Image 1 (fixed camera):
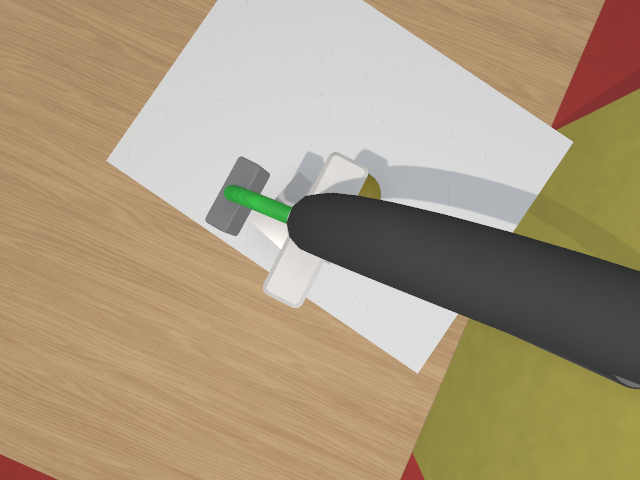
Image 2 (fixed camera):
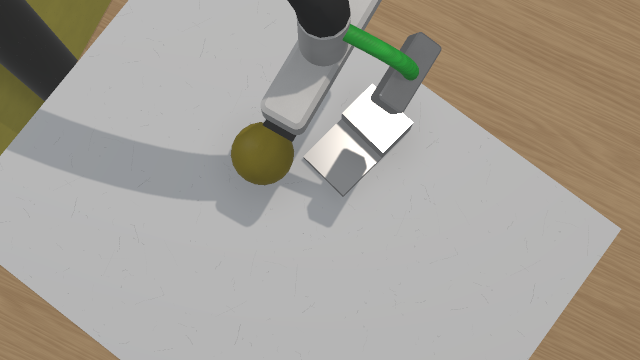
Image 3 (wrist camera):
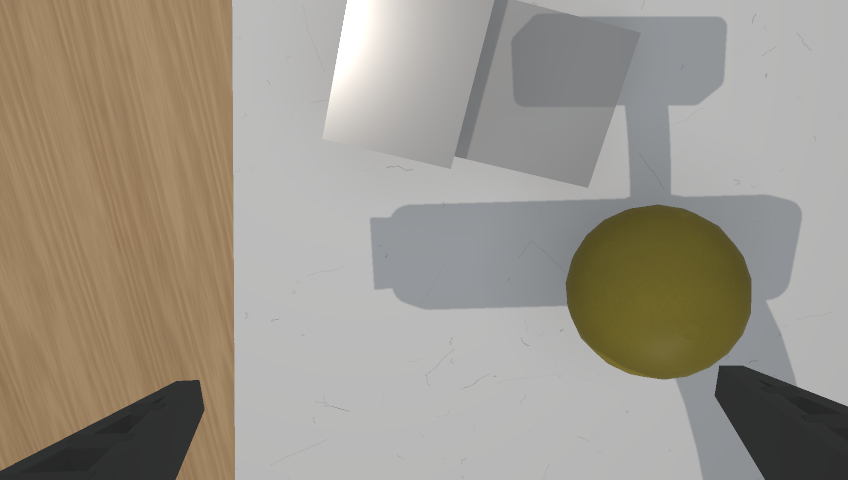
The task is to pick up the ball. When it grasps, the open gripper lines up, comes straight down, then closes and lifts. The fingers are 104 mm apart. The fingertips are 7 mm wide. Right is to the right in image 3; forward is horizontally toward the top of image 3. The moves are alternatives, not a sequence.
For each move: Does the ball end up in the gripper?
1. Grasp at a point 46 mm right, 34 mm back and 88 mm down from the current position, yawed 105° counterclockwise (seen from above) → No
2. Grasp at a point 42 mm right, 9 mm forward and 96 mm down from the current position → No
